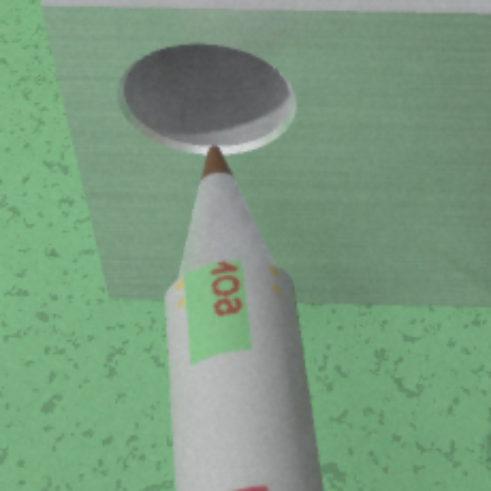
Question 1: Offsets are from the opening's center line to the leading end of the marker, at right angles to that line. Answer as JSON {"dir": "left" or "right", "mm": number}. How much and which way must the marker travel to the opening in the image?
{"dir": "left", "mm": 1.7}
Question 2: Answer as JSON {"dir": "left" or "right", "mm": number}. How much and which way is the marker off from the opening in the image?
{"dir": "right", "mm": 1.7}
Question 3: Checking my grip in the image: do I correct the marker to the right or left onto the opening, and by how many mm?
Left, 1.7 mm
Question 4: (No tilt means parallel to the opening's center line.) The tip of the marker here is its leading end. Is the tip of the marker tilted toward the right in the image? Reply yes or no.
no
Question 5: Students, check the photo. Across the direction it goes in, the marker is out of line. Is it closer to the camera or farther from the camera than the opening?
Closer
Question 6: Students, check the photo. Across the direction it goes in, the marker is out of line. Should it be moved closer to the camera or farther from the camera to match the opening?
Farther
